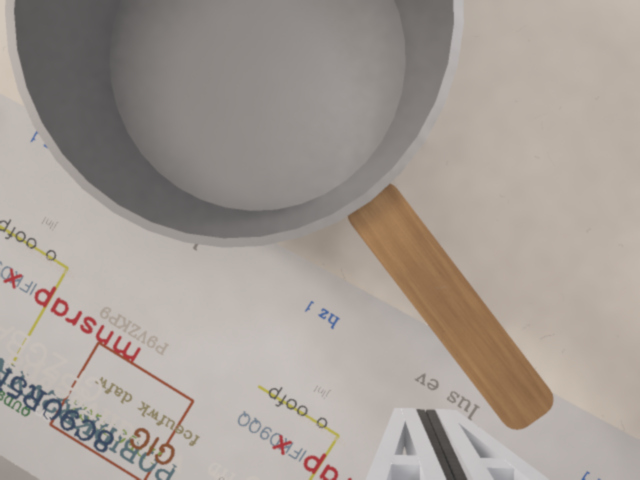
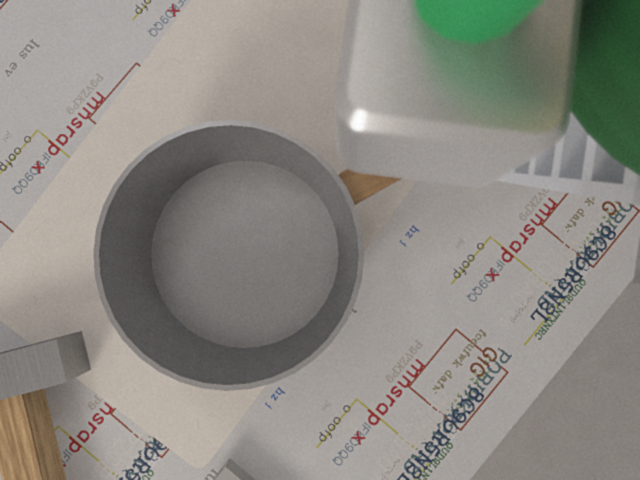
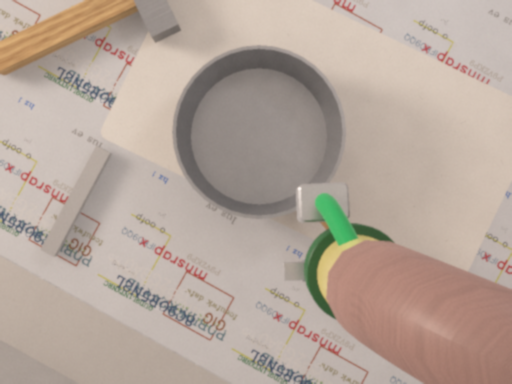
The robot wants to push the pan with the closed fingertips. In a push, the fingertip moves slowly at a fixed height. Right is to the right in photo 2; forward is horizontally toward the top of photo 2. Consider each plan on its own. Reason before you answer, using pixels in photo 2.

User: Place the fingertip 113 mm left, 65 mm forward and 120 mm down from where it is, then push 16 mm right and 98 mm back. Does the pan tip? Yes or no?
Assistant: Center of mass: [247, 249]
Path: [261, 110] to [282, 241]
The push is 11 mm up, and the edge of the base is 75 mm past the center of mass.
Tipping takes table friction over about 6.8, and most tables have less.
Answer: No

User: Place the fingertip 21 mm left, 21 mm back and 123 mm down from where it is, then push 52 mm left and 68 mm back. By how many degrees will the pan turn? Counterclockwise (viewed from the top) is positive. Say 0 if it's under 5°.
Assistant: Center of mass: [247, 249]
Path: [383, 225] to [313, 315]
Looking along the push, its line passes 68 mm left of the center of mass.
Pushing on the left turns it clockwise.
Answer: -30
